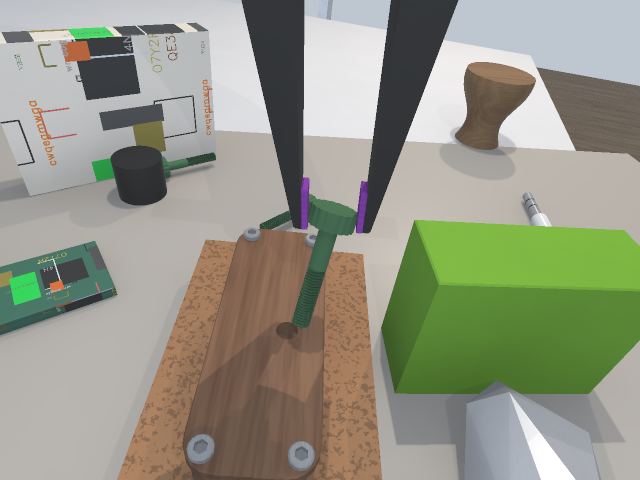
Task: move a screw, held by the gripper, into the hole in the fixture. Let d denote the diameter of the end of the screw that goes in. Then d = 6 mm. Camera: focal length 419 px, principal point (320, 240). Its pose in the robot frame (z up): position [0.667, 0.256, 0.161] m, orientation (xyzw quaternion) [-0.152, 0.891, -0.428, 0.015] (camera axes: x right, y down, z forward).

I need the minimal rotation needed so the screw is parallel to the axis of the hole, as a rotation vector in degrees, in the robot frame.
[-21, 4, 0]

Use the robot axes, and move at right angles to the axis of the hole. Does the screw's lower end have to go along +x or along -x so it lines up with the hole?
+x

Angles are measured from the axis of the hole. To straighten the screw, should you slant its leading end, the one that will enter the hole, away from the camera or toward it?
away

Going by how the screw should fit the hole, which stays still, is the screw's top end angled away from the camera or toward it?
The top end is angled 20 degrees away from the camera.

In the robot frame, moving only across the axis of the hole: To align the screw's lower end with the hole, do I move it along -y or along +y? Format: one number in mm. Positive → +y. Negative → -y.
1.0

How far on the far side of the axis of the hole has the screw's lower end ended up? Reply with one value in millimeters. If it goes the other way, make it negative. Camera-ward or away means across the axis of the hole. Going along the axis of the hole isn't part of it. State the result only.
-0.1

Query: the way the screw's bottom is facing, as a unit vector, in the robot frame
[0.08, 0.36, -0.93]

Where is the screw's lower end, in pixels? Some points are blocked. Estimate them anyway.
(300, 323)

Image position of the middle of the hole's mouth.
(287, 330)

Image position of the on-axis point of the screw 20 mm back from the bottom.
(317, 268)

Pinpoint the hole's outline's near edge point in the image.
(286, 339)

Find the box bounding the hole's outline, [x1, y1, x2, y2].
[276, 321, 297, 339]

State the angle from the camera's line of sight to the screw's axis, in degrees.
60

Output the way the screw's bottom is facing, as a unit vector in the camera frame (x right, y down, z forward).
[-0.27, 0.91, 0.33]

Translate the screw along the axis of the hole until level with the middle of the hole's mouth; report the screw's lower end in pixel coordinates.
(299, 331)

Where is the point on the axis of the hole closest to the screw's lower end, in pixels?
(287, 321)
